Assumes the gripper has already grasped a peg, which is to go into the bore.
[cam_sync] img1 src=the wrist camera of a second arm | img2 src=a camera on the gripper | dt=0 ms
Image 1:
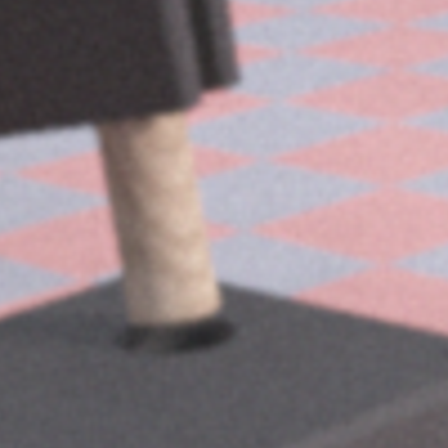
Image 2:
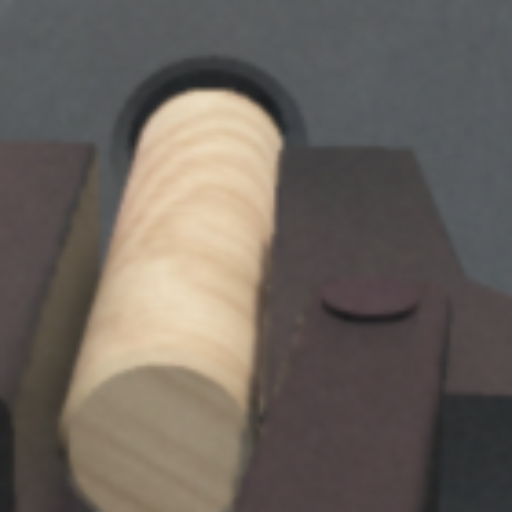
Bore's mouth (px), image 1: [175, 335]
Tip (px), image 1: [175, 316]
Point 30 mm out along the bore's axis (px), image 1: [152, 96]
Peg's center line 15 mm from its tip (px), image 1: [153, 197]
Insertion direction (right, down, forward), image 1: [0.06, 0.93, 0.37]
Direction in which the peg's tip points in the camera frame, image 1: [0.15, 0.95, 0.26]
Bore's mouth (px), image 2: [210, 153]
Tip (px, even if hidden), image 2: [211, 157]
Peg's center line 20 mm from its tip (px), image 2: [194, 256]
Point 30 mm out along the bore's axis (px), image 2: [229, 258]
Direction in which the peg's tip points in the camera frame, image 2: [-0.03, -0.28, 0.96]
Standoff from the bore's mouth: 2 mm
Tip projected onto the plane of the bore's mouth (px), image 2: [210, 150]
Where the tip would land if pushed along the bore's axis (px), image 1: [177, 335]
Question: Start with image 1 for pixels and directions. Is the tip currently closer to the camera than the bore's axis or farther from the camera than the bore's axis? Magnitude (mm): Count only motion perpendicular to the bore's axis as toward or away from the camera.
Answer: 0 mm
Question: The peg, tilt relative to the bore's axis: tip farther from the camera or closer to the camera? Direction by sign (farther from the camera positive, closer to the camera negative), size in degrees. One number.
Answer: -7
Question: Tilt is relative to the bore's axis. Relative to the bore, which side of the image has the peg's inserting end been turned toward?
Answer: Right
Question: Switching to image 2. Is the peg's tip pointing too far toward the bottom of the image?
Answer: No
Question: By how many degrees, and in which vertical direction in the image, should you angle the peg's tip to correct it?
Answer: 6° down
